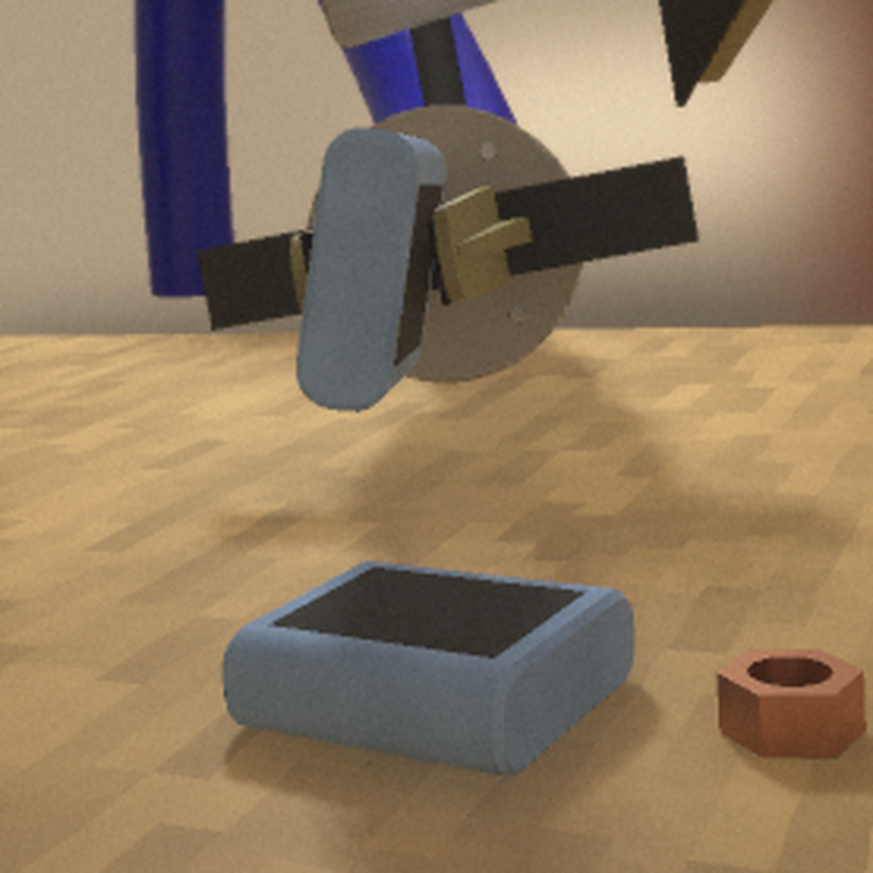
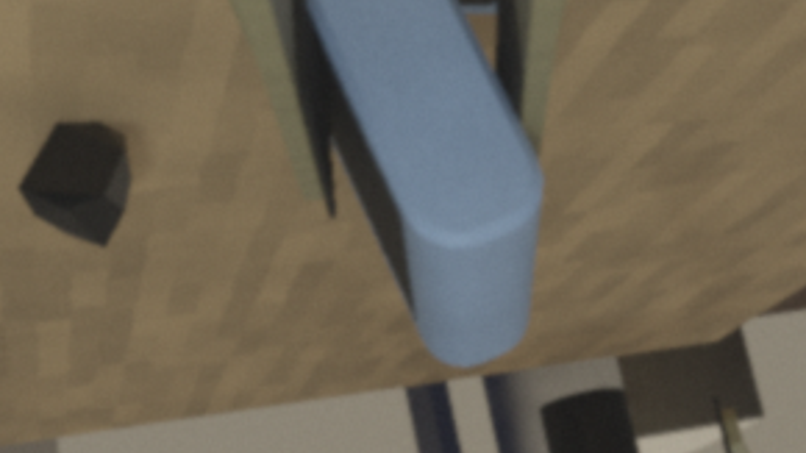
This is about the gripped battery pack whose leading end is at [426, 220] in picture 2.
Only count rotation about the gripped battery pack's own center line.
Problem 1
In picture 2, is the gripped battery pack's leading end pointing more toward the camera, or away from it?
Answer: Away

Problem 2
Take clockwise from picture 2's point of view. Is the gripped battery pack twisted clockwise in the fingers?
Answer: No
